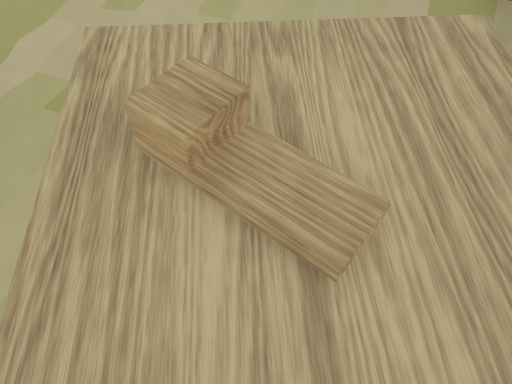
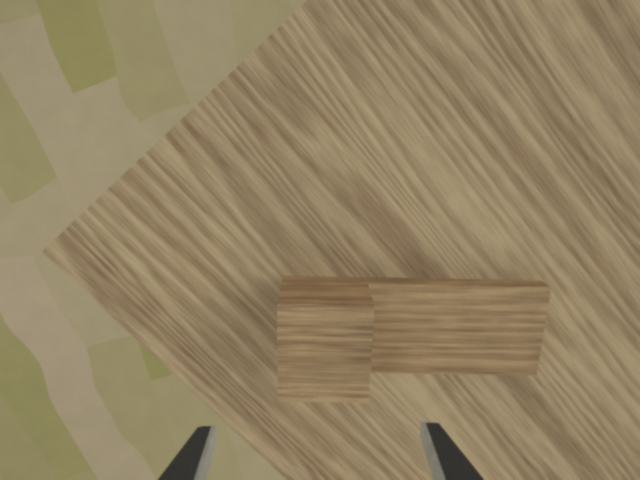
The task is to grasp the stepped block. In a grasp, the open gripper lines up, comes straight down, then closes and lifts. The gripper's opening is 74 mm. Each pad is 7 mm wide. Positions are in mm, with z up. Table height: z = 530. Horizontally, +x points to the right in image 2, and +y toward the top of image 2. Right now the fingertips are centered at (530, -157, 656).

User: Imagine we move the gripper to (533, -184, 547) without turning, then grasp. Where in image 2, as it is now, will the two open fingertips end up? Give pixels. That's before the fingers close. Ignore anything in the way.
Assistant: (260, 349) and (383, 347)

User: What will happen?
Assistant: It's held firmly, and lifts cleanly.
